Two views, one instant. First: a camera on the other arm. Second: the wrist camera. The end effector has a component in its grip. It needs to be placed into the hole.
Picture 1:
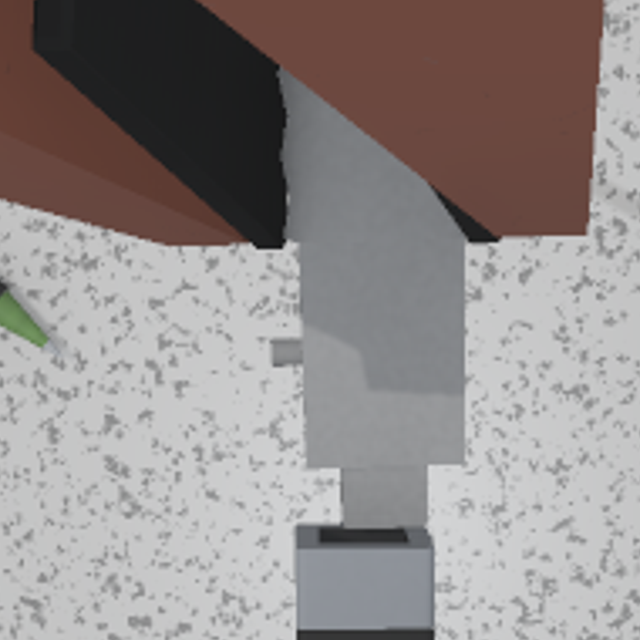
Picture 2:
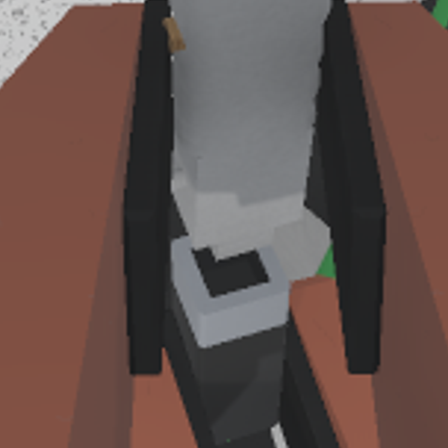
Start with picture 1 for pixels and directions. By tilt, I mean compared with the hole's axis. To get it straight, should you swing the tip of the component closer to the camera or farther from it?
closer
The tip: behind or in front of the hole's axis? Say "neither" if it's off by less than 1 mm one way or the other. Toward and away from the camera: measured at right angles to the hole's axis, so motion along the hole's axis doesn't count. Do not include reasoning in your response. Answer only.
Behind
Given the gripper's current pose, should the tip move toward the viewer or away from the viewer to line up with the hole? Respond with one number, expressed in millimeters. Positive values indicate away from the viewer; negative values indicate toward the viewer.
-3.8
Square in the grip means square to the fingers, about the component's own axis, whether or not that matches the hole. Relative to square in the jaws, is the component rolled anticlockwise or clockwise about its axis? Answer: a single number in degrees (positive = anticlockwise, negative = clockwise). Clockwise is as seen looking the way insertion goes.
18.9
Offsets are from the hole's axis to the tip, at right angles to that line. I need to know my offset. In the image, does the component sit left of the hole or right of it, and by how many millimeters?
Right of it, 1.6 mm
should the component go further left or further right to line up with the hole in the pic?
further left
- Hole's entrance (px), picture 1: (362, 535)
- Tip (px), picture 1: (383, 517)
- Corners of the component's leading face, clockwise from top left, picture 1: (341, 507), (420, 504), (427, 527), (343, 530)
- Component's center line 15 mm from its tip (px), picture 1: (380, 319)
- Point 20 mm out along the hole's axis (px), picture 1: (362, 258)
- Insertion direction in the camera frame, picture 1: [0.01, 0.96, 0.28]
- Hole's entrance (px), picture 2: (230, 264)
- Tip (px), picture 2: (234, 229)
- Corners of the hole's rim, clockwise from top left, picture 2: (190, 248), (248, 232), (271, 281), (210, 298)
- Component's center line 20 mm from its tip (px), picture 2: (242, 119)
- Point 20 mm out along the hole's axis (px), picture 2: (235, 139)
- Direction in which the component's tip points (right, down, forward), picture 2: [-0.04, 0.64, 0.77]
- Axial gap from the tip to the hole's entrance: 0.7 mm
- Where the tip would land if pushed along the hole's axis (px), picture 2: (234, 233)
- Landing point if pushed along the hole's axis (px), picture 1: (383, 525)
